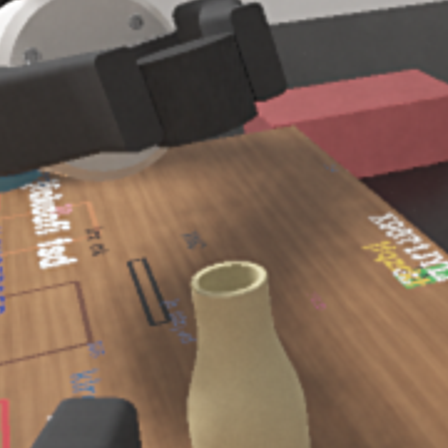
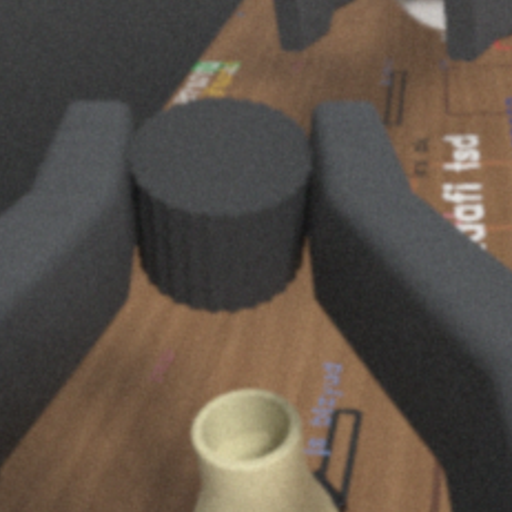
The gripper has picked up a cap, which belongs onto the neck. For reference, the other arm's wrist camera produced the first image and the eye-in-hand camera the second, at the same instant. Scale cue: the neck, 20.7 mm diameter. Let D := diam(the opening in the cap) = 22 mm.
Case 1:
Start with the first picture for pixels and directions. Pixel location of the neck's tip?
[228, 278]
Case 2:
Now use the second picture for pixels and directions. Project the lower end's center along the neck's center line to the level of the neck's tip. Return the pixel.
[249, 420]
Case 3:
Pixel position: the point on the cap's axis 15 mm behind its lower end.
[221, 179]
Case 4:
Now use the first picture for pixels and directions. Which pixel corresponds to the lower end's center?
[208, 129]
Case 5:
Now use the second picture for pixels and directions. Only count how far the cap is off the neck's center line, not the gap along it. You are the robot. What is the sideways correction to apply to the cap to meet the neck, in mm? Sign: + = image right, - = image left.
-0.9 mm
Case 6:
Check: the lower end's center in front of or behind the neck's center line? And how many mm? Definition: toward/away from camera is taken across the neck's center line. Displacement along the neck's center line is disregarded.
Behind, 1.6 mm
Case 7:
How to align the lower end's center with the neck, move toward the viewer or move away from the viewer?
Toward
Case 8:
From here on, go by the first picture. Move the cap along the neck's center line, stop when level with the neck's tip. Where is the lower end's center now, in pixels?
[229, 280]
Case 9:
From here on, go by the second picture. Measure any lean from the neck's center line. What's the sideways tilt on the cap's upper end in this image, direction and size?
Right, 6.0°
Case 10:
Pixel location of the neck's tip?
[246, 426]
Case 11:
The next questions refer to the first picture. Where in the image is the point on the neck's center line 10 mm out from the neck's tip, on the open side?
[224, 244]
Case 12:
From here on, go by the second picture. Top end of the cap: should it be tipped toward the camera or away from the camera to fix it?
away
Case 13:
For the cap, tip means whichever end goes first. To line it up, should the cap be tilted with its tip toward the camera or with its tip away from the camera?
Tilt it 11.8° with its tip toward the camera.
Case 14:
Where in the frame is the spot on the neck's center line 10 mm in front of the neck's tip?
[240, 393]
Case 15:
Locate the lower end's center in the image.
[221, 248]
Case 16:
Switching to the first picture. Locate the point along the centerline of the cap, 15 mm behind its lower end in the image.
[187, 70]
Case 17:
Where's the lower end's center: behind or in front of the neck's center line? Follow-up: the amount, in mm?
In front, 1.8 mm
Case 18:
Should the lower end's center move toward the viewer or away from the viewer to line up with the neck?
Away
